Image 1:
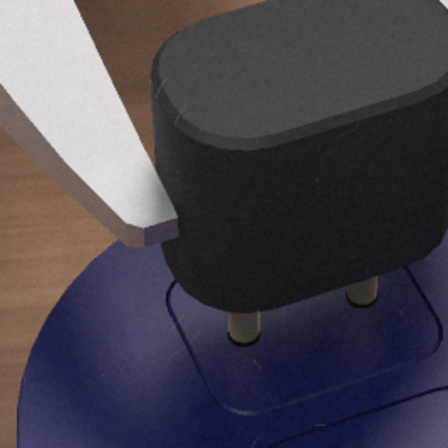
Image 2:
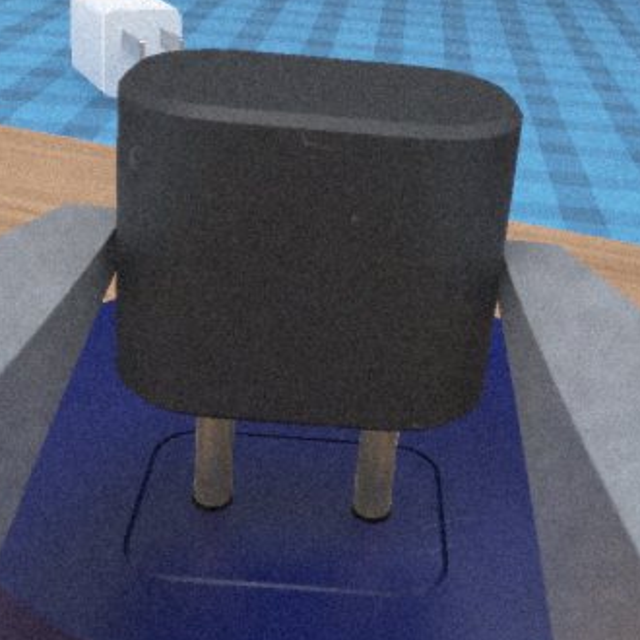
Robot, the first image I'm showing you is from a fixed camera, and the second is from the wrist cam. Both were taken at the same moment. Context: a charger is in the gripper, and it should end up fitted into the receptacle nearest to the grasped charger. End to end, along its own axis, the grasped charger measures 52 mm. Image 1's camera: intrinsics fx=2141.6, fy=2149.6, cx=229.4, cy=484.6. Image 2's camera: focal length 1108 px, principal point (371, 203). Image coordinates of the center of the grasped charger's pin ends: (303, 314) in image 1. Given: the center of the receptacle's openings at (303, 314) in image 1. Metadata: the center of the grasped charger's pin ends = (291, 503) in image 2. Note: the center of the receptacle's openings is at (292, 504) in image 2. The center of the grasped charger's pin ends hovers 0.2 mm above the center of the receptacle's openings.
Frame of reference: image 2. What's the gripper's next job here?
It's lined up and straight, so guide it straight in.
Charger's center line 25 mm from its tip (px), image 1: (306, 197)
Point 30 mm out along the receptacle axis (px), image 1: (306, 173)
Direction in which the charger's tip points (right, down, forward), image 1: [0.01, 0.58, 0.81]
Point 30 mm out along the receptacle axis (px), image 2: (309, 277)
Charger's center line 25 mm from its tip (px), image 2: (306, 316)
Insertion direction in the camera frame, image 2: [-0.09, 0.93, 0.36]
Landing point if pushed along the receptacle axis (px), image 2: (291, 504)
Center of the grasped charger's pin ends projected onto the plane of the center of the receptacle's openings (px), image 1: (303, 314)

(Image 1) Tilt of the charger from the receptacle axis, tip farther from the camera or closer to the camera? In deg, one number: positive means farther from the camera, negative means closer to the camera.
0
